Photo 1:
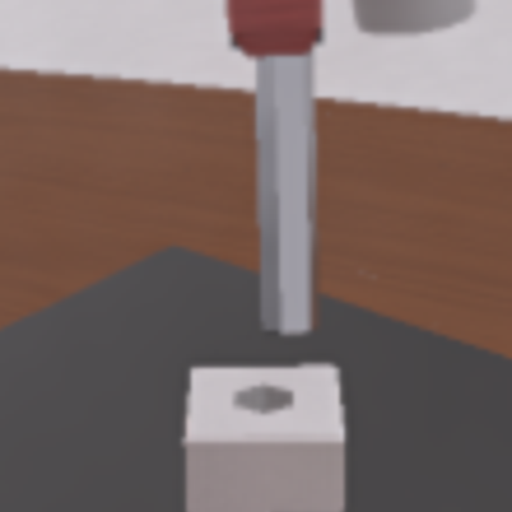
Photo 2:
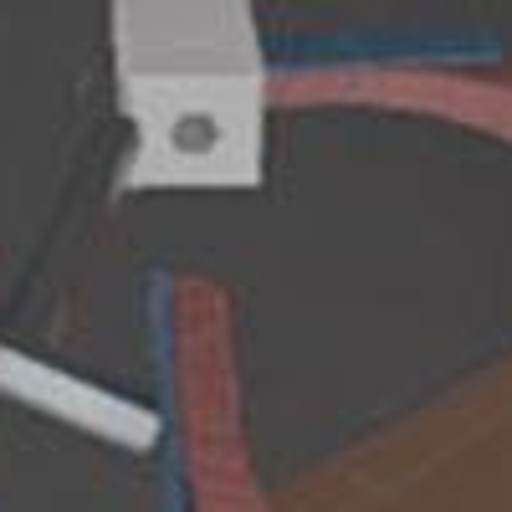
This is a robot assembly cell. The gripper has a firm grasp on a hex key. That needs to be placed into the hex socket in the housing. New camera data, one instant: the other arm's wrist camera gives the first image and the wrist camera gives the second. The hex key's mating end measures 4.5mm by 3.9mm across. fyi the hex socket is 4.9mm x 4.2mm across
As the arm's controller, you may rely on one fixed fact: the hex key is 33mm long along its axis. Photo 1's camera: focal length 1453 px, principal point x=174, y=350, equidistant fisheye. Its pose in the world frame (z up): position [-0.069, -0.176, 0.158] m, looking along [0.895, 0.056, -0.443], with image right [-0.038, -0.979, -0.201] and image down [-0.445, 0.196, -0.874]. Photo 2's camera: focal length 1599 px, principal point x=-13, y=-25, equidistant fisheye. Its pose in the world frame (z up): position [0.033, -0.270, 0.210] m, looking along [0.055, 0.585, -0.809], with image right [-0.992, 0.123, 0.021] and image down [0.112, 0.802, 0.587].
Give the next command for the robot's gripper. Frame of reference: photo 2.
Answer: Tilt the hex key's rear end 16° to the right, pivoting on its tip. Twist it 20° anticlockwise, as seen from its rear end. Move the hex key 6 mm to the right and 3 mm away from the viewer. Then guide it straight in.
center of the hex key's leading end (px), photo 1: x=290, y=331
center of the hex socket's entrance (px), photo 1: x=264, y=398
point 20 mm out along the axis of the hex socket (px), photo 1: x=261, y=134
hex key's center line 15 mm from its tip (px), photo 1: x=286, y=134
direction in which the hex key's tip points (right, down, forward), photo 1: [0.03, 0.99, 0.15]
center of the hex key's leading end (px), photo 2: x=119, y=130
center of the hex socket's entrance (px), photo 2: x=194, y=134
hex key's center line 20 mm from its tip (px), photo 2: x=56, y=270
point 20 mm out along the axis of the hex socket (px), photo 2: x=213, y=272
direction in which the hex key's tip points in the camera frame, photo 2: [0.30, -0.45, 0.84]
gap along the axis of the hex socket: 2 mm
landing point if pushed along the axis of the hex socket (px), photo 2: x=118, y=115
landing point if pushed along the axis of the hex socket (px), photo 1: x=290, y=360

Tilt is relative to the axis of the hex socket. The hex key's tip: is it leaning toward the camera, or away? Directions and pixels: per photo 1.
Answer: toward
